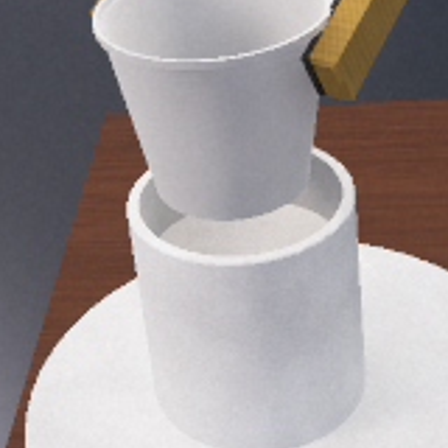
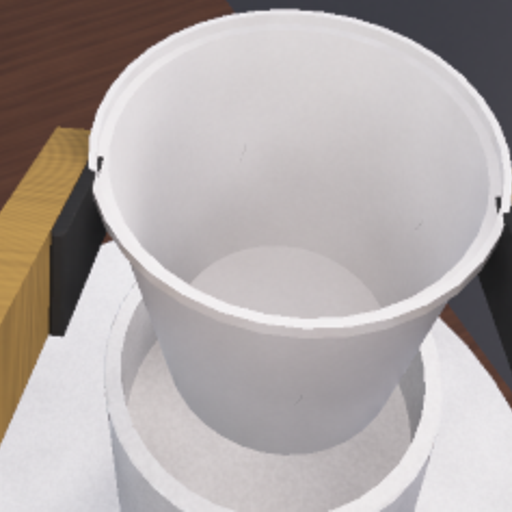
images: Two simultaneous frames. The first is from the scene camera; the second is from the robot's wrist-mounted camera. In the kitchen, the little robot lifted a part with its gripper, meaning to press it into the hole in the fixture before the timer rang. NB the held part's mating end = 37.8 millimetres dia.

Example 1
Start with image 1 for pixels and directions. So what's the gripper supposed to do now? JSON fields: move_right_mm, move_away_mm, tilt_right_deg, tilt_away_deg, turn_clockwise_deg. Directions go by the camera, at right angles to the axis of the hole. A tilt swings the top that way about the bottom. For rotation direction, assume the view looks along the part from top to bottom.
{"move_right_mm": 1.3, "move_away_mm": -0.4, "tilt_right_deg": 0, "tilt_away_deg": 0, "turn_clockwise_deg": 0}
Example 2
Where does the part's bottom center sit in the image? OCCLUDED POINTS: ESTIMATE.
[232, 175]
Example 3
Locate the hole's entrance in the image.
[239, 194]
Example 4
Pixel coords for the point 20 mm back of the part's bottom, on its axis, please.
[224, 105]
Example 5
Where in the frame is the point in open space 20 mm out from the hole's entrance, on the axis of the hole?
[232, 125]
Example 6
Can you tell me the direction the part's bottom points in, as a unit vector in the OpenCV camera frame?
[0.14, 0.89, 0.44]
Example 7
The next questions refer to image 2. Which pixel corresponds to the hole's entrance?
[271, 359]
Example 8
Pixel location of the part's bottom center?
[280, 340]
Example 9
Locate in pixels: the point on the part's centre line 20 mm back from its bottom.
[286, 265]
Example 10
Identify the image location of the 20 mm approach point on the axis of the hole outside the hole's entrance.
[276, 289]
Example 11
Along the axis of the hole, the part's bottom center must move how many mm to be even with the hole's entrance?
5 mm
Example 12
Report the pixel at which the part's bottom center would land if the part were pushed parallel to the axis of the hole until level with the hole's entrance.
[279, 358]
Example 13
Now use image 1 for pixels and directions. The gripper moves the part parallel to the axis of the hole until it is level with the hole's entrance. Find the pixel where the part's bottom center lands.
[234, 194]
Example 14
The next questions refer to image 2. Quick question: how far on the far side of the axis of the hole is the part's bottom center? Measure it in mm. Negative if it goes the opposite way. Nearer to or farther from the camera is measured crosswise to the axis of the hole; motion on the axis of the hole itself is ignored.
0
